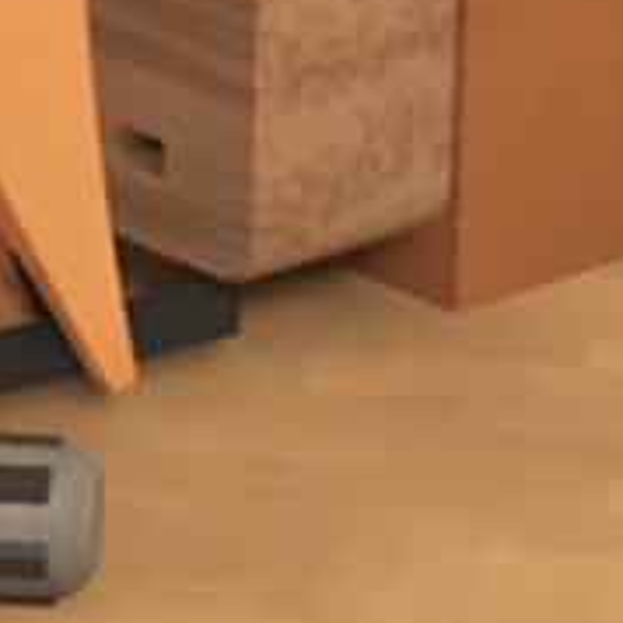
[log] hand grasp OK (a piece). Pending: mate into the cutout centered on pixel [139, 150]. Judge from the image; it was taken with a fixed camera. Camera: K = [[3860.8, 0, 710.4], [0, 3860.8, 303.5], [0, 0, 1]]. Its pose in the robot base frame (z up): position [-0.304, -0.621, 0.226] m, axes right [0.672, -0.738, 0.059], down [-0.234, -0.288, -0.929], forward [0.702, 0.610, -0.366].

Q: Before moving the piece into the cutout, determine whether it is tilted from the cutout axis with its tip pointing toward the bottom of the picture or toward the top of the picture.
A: down

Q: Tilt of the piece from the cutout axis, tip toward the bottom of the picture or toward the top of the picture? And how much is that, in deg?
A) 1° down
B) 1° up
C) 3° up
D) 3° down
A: D

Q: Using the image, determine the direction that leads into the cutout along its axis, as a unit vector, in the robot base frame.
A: [1.00, 0.00, 0.00]

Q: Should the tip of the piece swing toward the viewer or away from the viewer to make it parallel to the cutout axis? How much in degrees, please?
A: 5° away

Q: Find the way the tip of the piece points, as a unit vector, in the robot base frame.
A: [0.99, -0.11, 0.00]

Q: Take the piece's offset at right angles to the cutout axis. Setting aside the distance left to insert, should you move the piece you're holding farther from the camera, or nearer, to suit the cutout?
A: Farther

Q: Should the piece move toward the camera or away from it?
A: away

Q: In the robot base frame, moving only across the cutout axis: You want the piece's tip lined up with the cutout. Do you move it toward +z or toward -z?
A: +z

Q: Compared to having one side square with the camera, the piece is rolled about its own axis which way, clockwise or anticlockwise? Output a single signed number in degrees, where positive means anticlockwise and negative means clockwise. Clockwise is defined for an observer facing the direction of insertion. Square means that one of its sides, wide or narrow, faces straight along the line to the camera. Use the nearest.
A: -29
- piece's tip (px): (220, 308)
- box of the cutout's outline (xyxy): [114, 121, 165, 180]
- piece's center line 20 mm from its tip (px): (107, 335)
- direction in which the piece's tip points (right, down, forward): [0.75, -0.20, 0.64]
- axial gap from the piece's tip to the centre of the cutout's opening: 2.0 mm
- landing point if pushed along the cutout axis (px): (230, 305)
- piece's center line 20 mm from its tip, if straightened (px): (116, 340)
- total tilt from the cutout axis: 6°
